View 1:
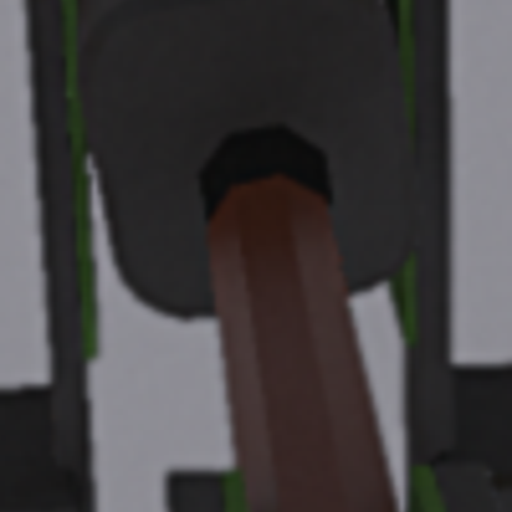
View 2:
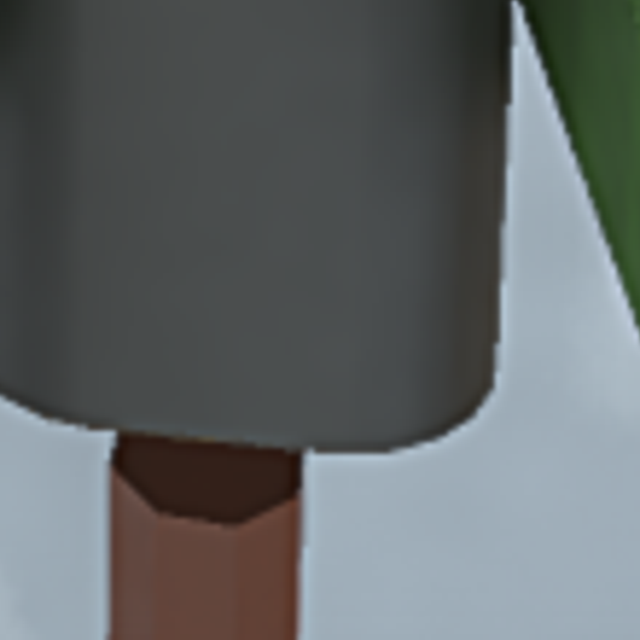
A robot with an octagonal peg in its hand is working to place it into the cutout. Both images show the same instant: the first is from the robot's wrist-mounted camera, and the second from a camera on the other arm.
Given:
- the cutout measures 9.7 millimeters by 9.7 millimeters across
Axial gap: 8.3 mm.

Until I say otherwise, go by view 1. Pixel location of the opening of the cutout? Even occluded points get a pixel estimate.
(265, 187)
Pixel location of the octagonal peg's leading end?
(271, 235)
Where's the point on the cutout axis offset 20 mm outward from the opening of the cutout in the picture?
(286, 304)
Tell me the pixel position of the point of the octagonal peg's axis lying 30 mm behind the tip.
(308, 442)
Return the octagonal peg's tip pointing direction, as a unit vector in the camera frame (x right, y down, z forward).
[0.02, -0.34, 0.94]
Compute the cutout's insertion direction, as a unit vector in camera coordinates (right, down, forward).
[0.02, -0.34, 0.94]
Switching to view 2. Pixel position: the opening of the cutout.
(207, 289)
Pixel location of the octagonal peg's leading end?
(208, 451)
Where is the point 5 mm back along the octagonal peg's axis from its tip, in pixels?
(206, 545)
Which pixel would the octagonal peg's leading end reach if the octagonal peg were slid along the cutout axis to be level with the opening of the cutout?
(212, 292)
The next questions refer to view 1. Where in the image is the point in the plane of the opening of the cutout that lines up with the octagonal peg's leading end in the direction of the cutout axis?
(263, 189)
